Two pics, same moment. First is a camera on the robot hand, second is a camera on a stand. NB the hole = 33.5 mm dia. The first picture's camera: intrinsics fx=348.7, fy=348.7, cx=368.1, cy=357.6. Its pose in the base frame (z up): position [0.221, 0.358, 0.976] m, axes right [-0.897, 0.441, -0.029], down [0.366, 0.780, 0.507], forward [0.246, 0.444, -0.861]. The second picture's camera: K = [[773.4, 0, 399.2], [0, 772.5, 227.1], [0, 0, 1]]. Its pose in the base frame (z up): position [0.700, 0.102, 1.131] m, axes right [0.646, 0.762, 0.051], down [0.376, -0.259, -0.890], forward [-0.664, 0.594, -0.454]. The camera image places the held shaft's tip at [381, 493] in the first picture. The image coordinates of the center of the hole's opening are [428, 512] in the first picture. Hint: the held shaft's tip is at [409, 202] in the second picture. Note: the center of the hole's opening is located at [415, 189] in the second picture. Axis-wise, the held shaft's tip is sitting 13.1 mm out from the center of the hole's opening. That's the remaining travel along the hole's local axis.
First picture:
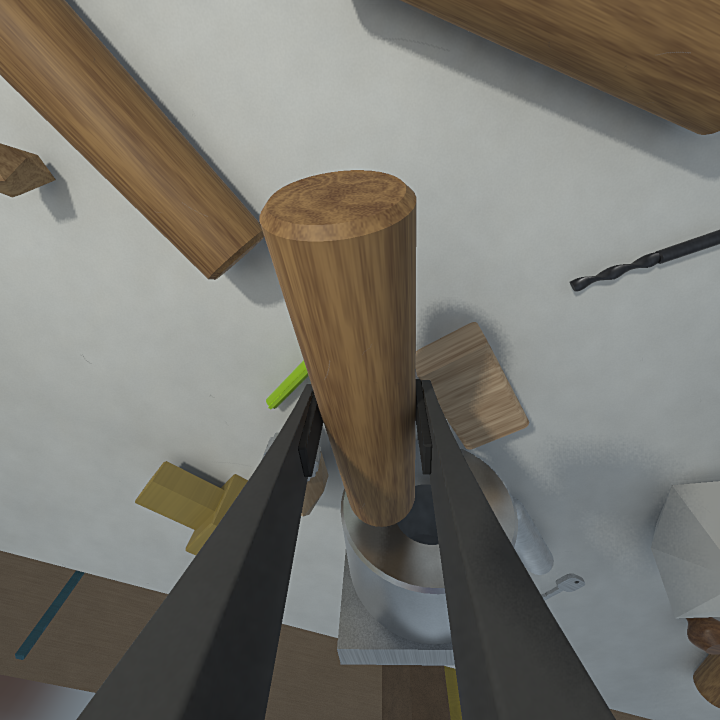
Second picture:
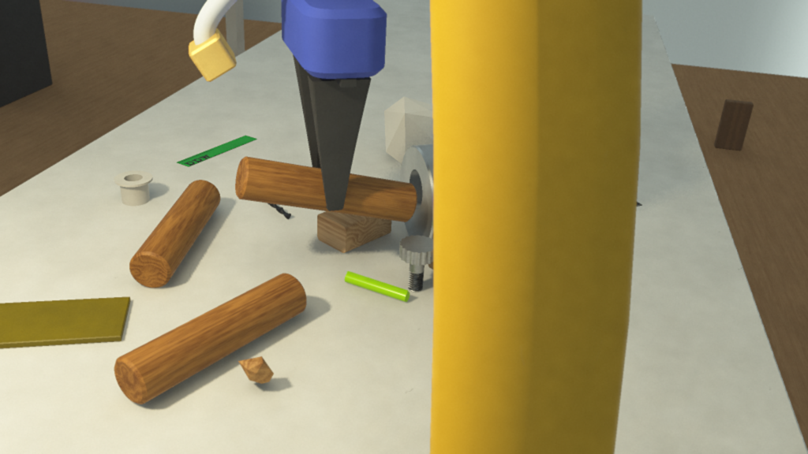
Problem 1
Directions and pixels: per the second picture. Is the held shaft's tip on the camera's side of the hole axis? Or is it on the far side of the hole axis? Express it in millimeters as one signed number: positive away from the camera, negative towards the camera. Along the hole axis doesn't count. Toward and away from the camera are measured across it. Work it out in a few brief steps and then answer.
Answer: The second picture: tip at [409, 202], hole at [415, 189]
The first picture: tip at [381, 493], hole at [428, 512]
Let g be the gap along the axis, d the offset away from the second picture's camera, and s the offset downward in the second picture
s ≈ 10.8 mm
In the second picture it looks 6.2 mm out along the axis: 0.95 g + 0.32 d = 6.2
In the first picture it looks -22.3 mm across the axis (right is positive): 0.82 d - 0.57 s = -22.3
Solving: g = 13.2 mm, d = -19.7 mm
Answer: -19.7

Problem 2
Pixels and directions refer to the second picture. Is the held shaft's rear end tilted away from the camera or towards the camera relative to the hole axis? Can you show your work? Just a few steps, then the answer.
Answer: If it were straight, the held shaft would be seen about 72° from end-on
It's seen about 65° from end-on
Its rear end leans 72 - 65 = 7° towards the camera, so its tip points away from the camera
Answer: towards

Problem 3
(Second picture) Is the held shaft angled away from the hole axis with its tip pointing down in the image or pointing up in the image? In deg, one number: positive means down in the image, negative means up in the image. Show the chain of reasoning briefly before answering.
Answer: Tip at [409, 202]
50 mm back along its center line: [352, 194]
If it were straight, that would be at [349, 208]
The difference has a component of 13.7 px up in the image
At about 1.27 px/mm, that's 13.7 / 1.27 = 10.8 mm
Its rear end leans asin(10.8 / 50) = 12° that way, so its tip points down in the image
Answer: 12
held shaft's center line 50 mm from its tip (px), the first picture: [373, 436]
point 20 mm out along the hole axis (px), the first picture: [429, 484]
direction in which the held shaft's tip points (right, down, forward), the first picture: [0.09, 0.70, 0.70]
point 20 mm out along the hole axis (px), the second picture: [393, 191]
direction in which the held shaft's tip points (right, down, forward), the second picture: [0.90, 0.12, 0.42]
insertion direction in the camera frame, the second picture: [0.95, -0.09, 0.29]
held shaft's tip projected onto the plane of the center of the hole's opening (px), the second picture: [424, 201]
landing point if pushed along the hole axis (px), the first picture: [382, 510]
